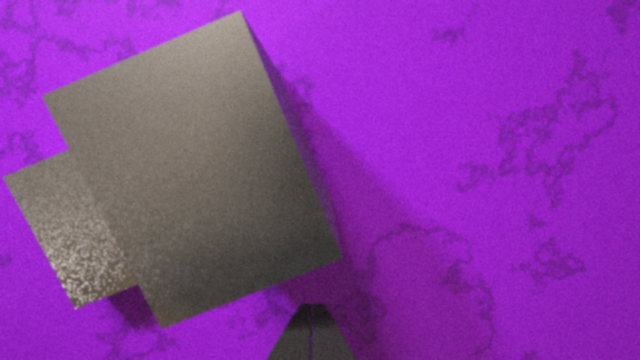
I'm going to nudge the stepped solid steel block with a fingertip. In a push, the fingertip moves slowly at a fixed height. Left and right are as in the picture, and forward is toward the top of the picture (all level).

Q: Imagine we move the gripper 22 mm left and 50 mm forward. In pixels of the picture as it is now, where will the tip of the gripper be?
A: (236, 166)

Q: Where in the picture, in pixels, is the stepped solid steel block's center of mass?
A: (203, 178)

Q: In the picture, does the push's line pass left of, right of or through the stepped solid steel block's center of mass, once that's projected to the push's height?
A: Right of it

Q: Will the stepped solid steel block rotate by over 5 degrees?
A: Yes

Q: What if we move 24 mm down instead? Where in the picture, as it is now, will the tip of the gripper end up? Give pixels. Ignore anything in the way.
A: (312, 289)

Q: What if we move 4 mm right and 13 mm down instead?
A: (324, 303)

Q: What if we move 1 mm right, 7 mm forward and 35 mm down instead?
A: (316, 262)
